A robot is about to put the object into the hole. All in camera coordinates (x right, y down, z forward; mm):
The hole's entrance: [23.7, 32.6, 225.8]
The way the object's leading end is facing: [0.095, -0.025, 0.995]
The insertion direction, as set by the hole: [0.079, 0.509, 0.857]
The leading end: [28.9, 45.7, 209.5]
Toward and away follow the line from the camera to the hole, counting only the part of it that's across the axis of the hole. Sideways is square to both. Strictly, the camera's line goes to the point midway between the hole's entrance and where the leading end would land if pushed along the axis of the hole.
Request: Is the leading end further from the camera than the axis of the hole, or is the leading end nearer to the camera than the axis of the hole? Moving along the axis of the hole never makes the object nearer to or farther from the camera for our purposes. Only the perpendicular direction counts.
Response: Nearer
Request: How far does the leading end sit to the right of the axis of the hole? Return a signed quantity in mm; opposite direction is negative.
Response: 8.1
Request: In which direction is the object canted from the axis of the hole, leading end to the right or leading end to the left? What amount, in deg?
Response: 2° left
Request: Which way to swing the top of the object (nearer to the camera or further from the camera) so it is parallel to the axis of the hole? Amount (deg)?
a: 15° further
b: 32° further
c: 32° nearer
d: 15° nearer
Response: b
